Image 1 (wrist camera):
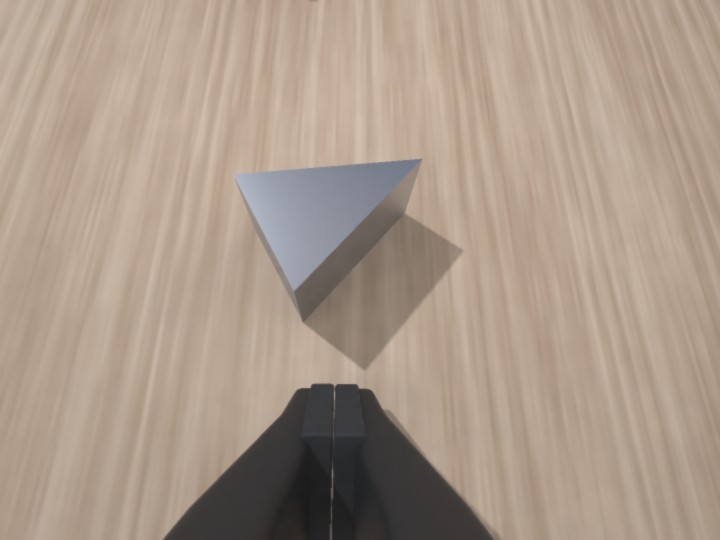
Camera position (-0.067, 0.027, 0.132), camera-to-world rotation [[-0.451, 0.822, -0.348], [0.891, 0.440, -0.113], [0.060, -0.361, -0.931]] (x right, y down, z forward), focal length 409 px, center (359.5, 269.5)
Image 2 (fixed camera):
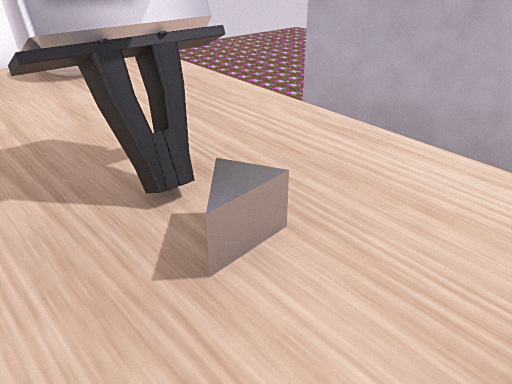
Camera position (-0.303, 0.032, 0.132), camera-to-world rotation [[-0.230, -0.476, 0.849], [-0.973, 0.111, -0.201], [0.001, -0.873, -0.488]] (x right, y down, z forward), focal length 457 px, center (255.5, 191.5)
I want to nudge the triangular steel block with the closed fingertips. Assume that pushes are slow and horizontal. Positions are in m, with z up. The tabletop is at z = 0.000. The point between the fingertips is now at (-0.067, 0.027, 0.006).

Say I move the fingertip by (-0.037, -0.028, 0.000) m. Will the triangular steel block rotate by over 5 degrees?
Yes.

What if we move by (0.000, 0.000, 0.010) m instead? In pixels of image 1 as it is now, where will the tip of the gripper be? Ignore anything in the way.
(333, 426)

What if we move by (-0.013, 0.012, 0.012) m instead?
(396, 402)
